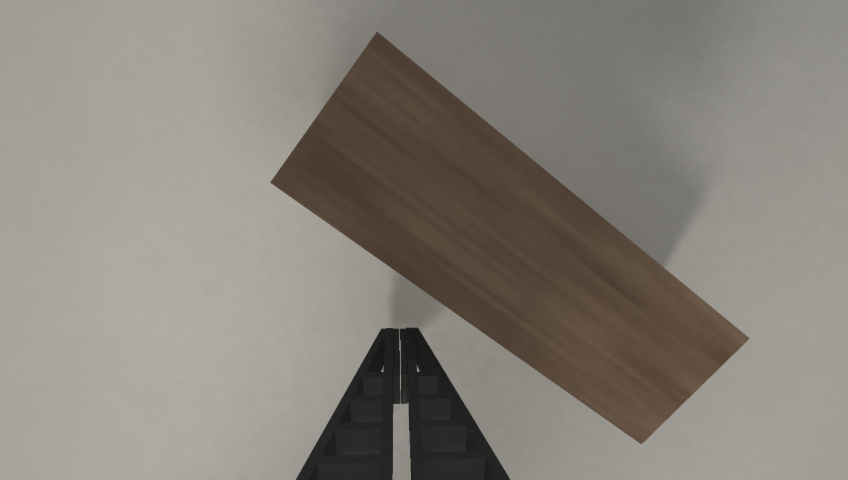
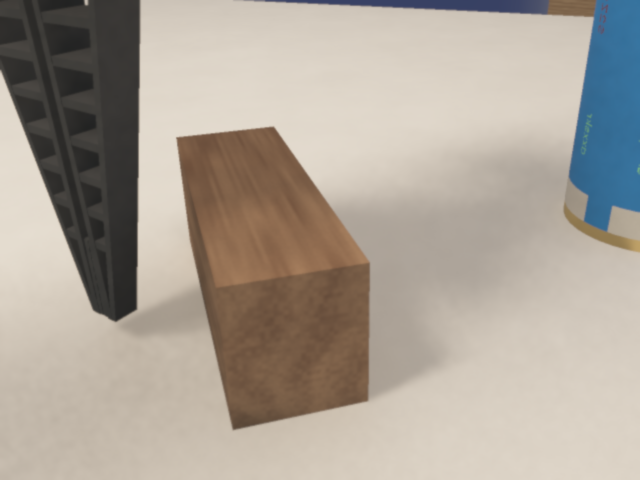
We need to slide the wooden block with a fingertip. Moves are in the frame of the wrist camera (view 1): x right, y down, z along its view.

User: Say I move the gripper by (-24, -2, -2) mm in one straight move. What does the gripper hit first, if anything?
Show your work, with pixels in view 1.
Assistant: Path of the gripper's tip: (399, 340) to (322, 335)
Height above the table: 8 mm to 8 mm
Nothing is in the way.
Answer: Nothing
